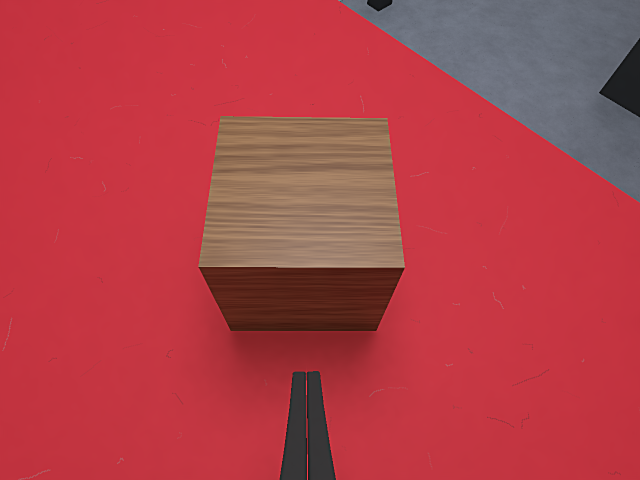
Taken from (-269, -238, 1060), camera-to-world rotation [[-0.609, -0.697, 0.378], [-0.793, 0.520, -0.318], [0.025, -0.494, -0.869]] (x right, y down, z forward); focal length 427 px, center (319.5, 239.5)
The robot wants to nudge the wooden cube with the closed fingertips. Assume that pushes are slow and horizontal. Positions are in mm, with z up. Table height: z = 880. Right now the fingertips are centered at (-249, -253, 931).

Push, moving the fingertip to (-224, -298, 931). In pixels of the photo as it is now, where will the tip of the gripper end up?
(369, 242)

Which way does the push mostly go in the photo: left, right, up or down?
up

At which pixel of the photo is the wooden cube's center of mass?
(304, 231)

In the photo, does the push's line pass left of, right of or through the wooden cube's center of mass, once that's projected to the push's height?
Right of it

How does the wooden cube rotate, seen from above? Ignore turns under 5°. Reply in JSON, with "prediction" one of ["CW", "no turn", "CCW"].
{"prediction": "CCW"}
